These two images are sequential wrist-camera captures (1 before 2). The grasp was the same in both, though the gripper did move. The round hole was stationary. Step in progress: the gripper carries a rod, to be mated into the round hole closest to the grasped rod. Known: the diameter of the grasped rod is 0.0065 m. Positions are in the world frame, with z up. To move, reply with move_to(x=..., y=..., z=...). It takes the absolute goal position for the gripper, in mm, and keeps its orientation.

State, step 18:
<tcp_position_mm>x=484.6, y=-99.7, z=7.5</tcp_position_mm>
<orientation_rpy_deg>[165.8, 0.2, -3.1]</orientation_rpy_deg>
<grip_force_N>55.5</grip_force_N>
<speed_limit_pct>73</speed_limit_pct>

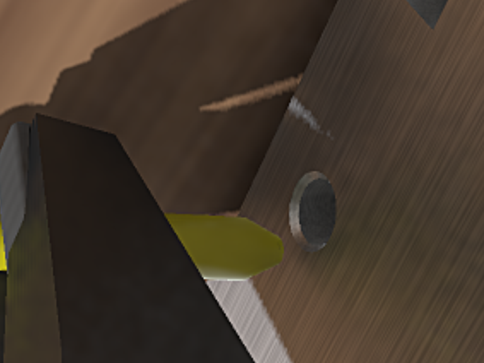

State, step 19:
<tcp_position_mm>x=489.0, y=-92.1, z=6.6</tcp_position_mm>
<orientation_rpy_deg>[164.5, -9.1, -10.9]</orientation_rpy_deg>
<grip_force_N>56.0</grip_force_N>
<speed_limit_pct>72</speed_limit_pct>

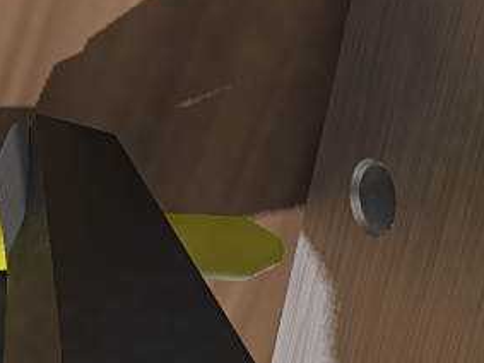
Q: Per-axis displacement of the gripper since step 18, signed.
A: x=4.4, y=7.6, z=-0.9
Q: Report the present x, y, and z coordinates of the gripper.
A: x=489.0, y=-92.1, z=6.6
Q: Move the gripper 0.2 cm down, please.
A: move_to(x=489.0, y=-92.1, z=4.6)
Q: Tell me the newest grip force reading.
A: 56.0 N
